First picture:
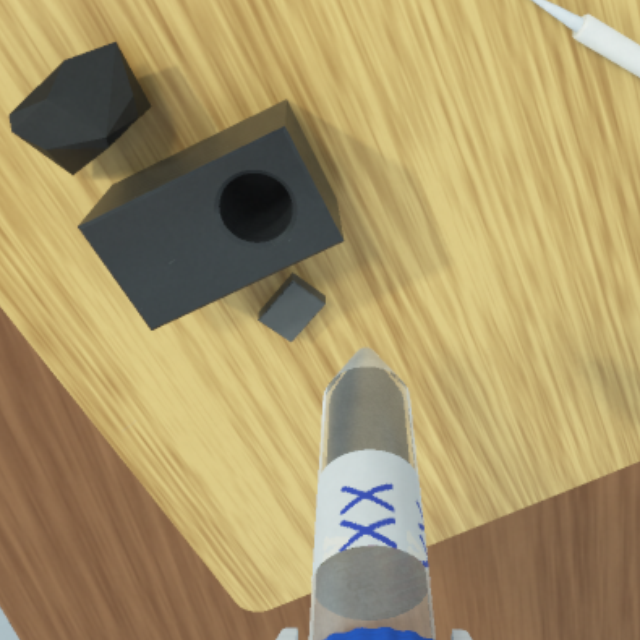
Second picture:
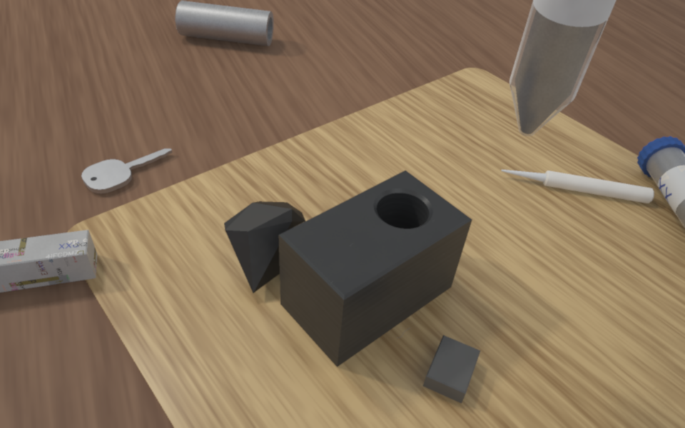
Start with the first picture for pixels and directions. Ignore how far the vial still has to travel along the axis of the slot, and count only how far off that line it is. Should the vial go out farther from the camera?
No

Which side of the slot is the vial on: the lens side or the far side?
the far side

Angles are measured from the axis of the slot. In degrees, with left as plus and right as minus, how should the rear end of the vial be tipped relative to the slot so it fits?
-4°

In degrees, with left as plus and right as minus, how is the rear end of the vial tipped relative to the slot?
+4°

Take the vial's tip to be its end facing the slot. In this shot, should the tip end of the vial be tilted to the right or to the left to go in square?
It should be tilted to the left.

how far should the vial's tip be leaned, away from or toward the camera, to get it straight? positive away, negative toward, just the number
+6°

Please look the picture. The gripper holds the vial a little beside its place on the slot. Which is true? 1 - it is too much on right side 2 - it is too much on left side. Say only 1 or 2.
1
